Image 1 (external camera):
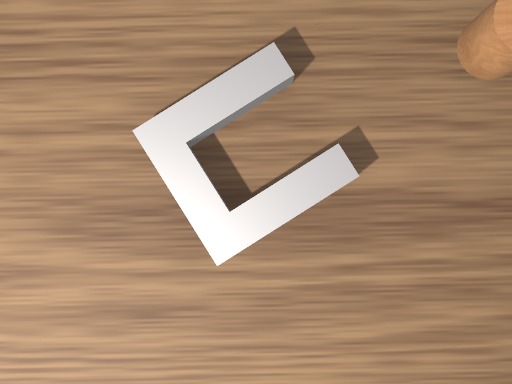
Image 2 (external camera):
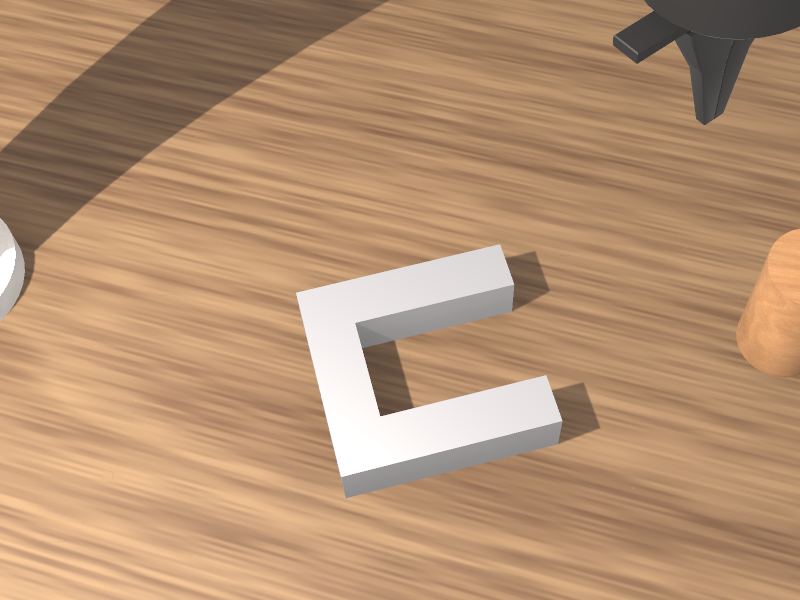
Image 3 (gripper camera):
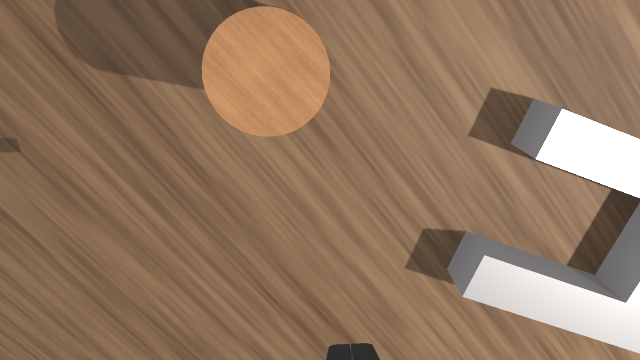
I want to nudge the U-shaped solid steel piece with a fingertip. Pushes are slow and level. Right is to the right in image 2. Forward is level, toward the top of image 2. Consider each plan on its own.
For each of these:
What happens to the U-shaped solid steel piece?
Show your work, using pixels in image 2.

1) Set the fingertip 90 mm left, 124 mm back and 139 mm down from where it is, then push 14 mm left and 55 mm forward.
Center of mass: (409, 371)
Path: (513, 482) to (482, 385)
Looking along the push, its line passes 37 mm right of the center of mass.
Pushing on the right turns it counterclockwise.
Answer: It slides, and turns counterclockwise by about 25° (seen from above).

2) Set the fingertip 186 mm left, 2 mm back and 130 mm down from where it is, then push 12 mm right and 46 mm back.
Center of mass: (409, 371)
Path: (332, 274) to (351, 346)
Looking along the push, its line passes 27 mm right of the center of mass.
Pushing on the right turns it counterclockwise.
Answer: It slides, and turns counterclockwise by about 15° (seen from above).

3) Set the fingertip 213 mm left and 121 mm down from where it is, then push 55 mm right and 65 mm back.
Center of mass: (409, 371)
Path: (282, 263) to (380, 366)
Looking along the push, its line passes 12 mm right of the center of mass.
Pushing on the right turns it counterclockwise.
Answer: It slides, and turns counterclockwise by about 15° (seen from above).
